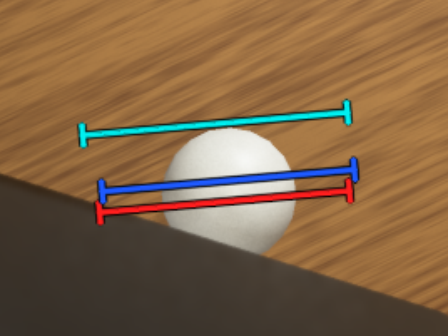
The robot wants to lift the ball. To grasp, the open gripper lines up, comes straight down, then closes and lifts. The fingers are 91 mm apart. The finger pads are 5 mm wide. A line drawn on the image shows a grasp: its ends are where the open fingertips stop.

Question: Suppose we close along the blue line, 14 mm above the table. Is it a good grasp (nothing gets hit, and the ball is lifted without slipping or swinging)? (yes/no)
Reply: yes
